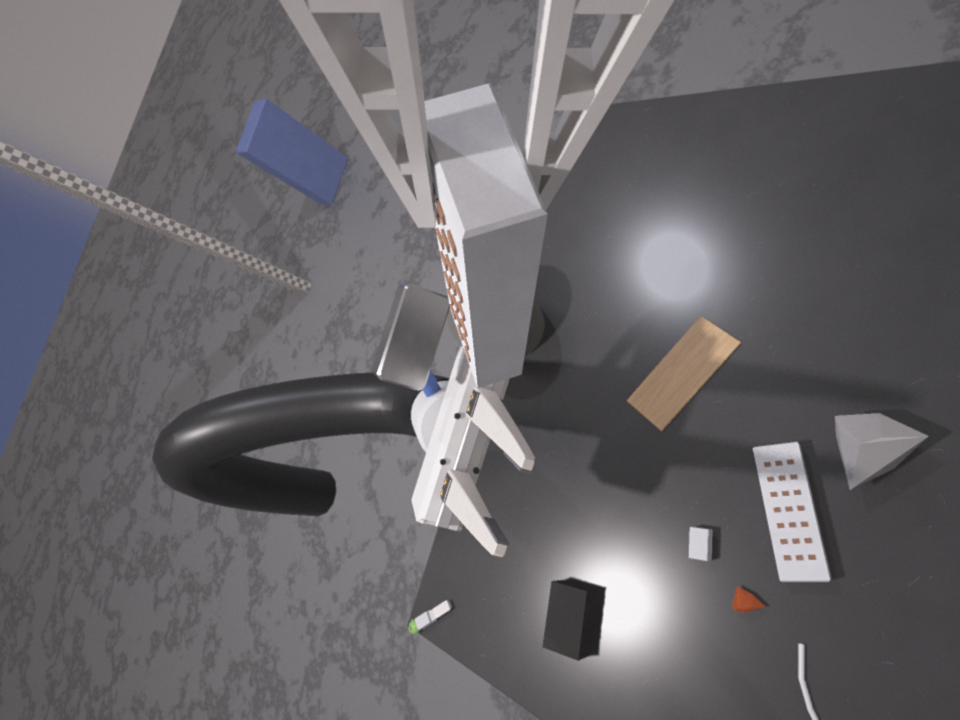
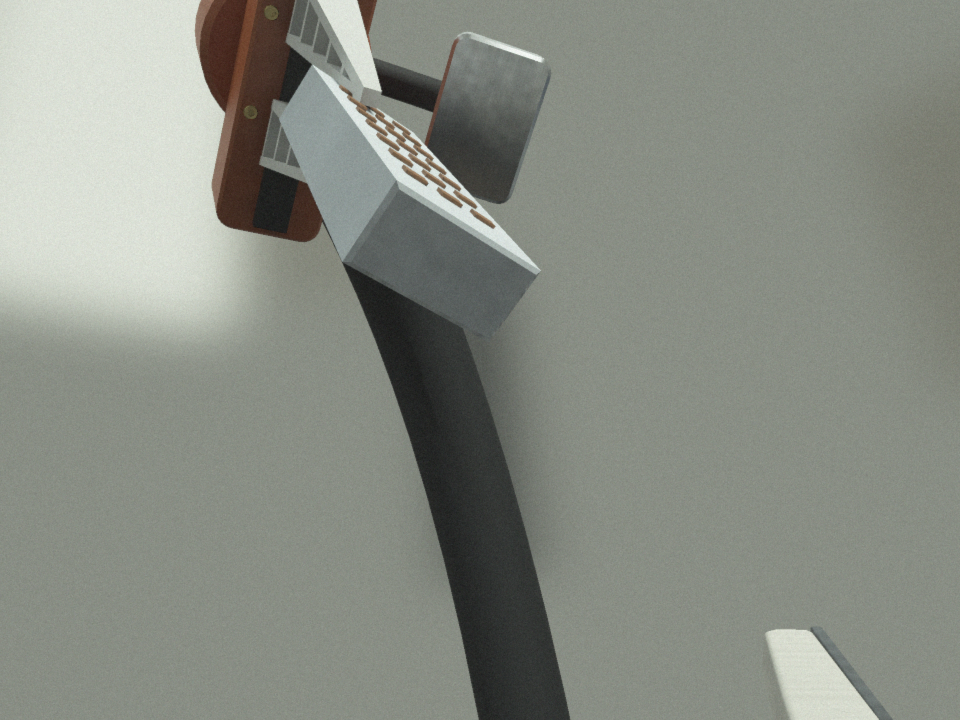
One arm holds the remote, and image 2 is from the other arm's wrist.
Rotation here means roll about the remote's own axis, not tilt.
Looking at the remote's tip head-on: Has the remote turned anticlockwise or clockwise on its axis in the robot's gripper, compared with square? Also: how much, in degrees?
clockwise, 18°

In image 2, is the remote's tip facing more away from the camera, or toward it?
toward
